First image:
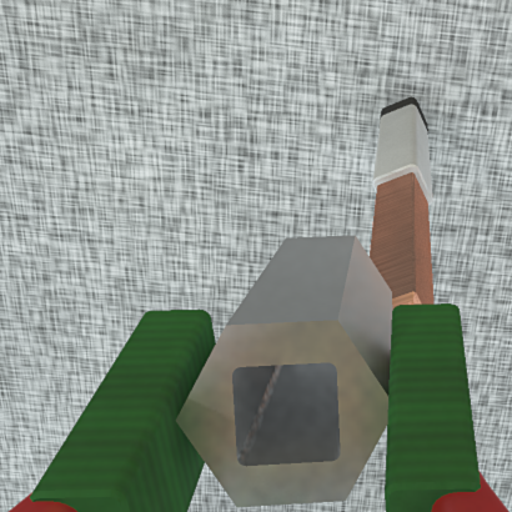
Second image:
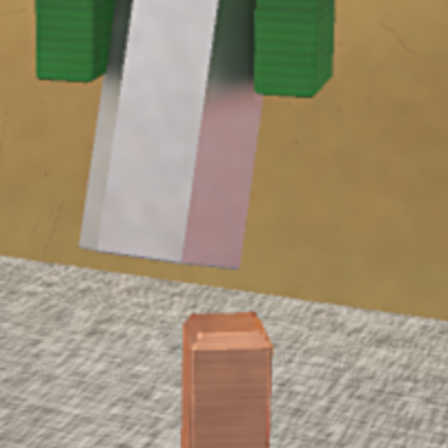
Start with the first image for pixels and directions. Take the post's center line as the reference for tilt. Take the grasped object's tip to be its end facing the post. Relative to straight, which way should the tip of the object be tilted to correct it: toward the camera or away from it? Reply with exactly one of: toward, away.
toward
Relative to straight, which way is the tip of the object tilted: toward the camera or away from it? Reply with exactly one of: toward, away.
away
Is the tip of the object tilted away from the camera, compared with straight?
Yes
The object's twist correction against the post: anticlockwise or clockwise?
The twist correction is anticlockwise.
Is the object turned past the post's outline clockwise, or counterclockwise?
clockwise
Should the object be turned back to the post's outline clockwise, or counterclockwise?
counterclockwise
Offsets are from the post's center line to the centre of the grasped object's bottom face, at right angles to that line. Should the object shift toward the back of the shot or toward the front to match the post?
Toward the back
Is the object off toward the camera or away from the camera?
toward the camera
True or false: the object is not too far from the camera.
True
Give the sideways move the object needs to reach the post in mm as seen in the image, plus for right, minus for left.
+16.7 mm
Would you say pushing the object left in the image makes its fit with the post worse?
Yes
